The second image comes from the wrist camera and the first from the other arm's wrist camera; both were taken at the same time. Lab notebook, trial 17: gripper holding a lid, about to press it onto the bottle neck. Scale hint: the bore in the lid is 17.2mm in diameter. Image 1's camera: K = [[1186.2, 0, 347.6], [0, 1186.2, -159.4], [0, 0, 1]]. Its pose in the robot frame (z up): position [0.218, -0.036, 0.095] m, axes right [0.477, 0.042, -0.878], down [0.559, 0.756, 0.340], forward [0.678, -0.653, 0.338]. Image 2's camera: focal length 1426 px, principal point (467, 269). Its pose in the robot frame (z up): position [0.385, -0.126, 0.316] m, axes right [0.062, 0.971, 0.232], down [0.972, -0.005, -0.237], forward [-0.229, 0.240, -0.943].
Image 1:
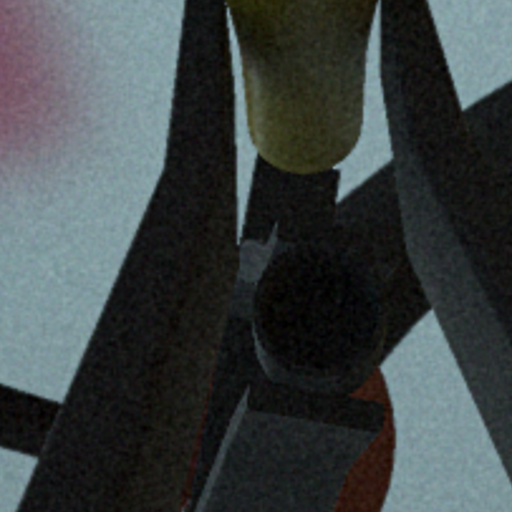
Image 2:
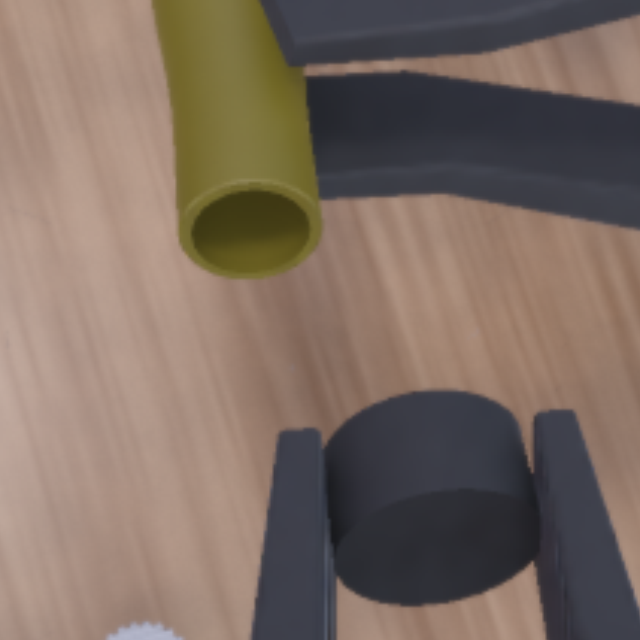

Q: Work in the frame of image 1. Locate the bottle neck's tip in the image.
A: (305, 120)

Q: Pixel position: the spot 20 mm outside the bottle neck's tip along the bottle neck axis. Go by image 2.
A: (265, 377)

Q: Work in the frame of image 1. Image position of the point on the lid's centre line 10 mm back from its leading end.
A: (319, 330)

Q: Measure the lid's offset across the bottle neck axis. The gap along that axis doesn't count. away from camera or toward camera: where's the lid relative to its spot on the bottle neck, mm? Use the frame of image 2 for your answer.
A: away from camera, 4.3 mm

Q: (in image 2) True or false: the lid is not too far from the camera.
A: False

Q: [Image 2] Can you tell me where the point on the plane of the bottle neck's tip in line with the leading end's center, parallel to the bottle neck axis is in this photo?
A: (384, 242)

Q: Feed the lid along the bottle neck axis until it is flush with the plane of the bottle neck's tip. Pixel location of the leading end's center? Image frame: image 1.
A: (319, 226)

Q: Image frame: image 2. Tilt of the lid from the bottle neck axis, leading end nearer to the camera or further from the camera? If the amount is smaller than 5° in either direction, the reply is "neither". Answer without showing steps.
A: neither

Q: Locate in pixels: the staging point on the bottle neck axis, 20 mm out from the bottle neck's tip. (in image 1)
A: (306, 185)

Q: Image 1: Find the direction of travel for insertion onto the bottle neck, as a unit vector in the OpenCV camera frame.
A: [0.02, -0.65, -0.76]

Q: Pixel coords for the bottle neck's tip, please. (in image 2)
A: (251, 232)

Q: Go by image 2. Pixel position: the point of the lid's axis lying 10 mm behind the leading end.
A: (438, 538)

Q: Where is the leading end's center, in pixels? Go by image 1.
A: (319, 306)

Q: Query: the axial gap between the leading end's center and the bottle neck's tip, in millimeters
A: 28.3 mm

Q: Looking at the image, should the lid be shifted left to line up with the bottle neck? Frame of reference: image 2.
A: Yes

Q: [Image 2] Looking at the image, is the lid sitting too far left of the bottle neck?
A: No

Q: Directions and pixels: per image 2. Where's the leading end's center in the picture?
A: (422, 450)

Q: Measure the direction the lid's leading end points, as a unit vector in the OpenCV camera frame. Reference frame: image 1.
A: [0.02, -0.65, -0.76]

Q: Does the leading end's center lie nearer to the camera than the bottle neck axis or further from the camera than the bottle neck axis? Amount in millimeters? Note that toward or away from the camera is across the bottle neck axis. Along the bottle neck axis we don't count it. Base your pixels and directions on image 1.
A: nearer, 14.7 mm

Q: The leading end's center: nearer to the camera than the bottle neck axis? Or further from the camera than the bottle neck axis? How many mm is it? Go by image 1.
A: nearer, 14.7 mm

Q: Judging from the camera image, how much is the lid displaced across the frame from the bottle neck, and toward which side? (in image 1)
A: 1.7 mm toward the right

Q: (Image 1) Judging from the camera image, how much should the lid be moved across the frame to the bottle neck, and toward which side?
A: 1.7 mm toward the left
